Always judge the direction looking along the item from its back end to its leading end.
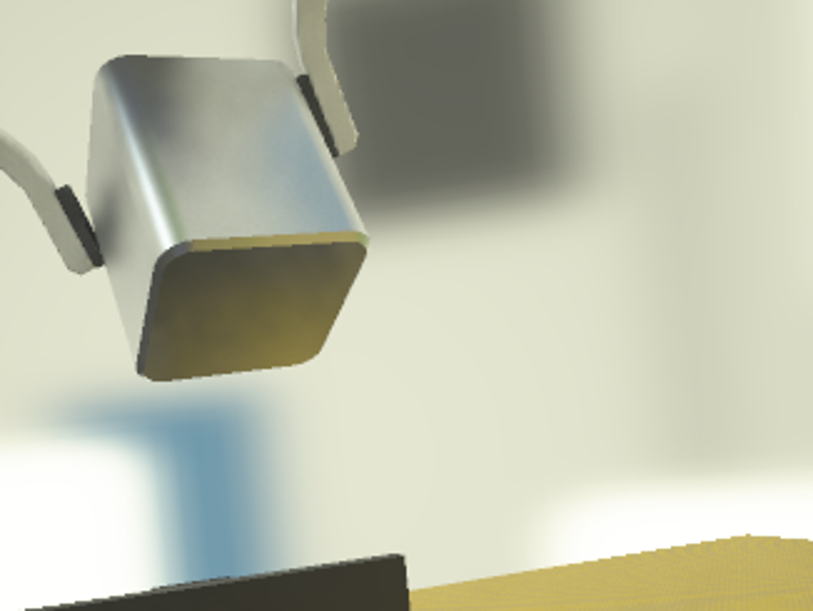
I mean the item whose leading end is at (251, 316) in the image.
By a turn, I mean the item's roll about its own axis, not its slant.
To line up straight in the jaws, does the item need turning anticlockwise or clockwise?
clockwise
